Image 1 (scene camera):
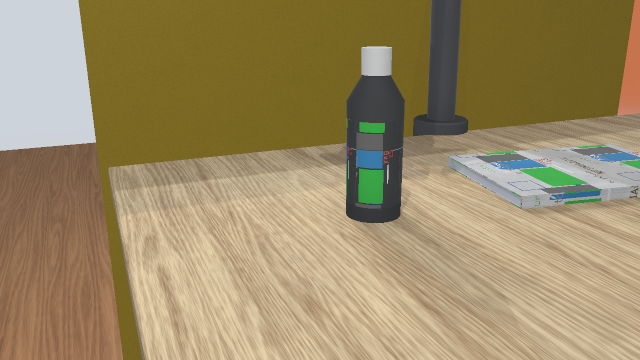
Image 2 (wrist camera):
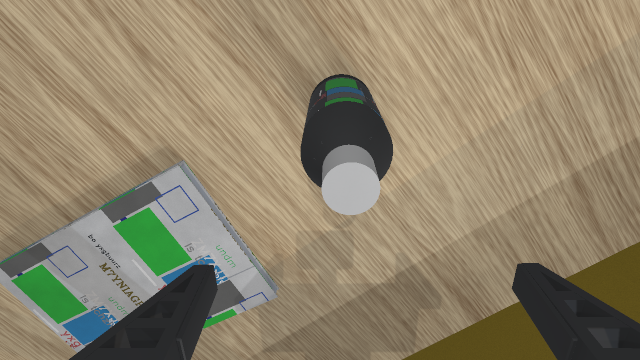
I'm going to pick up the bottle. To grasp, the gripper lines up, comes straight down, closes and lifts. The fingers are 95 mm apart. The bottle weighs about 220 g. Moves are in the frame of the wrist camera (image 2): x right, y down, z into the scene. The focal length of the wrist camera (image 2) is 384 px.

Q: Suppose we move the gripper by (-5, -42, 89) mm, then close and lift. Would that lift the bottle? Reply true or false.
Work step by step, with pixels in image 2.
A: Open fingertips: (250, 161) and (423, 159)
Their height above the table: 131 mm
Way in: clear.
The fingers overlap it by 32 mm from their tips.
Width at the pads: 35 mm
Once gripped, the pads press on it about 30° from head-on.
Weight: about 220 g
Center of mass: (343, 130), 2 mm horizontally from the middle of where it's gripped
The pads can hold that.
Answer: true
